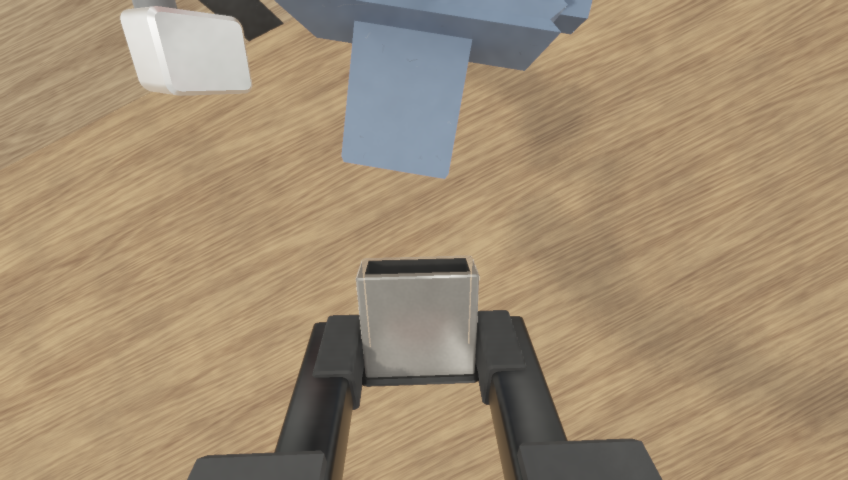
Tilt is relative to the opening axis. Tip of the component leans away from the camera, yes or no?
No

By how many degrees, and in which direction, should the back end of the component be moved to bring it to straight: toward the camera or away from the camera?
6°, toward the camera

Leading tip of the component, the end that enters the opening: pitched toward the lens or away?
Toward the lens

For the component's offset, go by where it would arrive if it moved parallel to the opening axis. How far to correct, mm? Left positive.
-4.0 mm

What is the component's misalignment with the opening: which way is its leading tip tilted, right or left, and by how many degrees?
Left, 10 degrees

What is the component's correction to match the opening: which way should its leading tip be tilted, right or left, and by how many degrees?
Right, 10 degrees

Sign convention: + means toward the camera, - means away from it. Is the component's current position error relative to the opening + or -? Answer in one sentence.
The error is -.

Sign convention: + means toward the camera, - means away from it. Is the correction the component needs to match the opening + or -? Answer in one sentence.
The correction is +.
